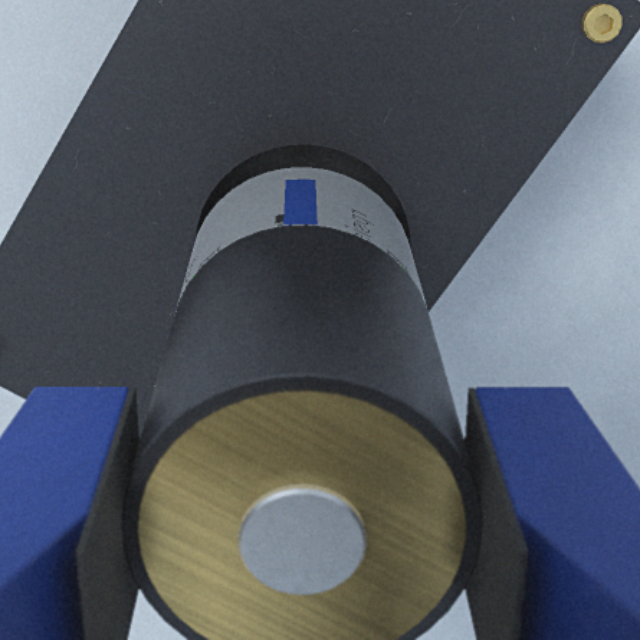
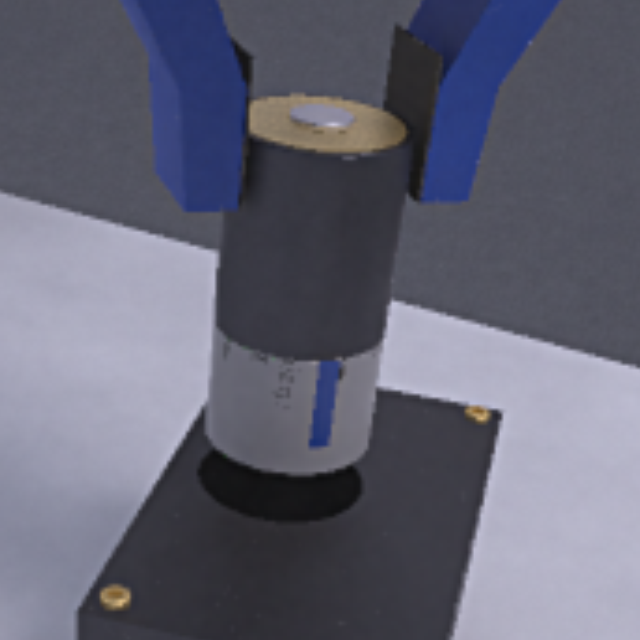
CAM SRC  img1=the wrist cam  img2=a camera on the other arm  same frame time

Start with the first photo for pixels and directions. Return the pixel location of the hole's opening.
[302, 248]
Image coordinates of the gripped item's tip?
[301, 272]
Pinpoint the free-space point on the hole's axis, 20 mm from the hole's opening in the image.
[303, 301]
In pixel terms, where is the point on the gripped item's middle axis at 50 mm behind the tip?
[301, 465]
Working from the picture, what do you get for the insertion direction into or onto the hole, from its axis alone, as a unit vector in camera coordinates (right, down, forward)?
[0.00, -0.35, 0.94]
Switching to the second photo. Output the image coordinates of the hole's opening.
[280, 477]
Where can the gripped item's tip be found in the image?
[287, 433]
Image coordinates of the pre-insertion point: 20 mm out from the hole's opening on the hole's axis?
[290, 389]
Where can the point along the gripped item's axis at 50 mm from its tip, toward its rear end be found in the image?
[314, 185]
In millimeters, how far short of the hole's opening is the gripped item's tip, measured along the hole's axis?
10.4 mm
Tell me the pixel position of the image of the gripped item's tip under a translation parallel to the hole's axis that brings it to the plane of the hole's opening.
[282, 478]
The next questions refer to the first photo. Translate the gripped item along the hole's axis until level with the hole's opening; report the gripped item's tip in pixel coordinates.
[301, 246]
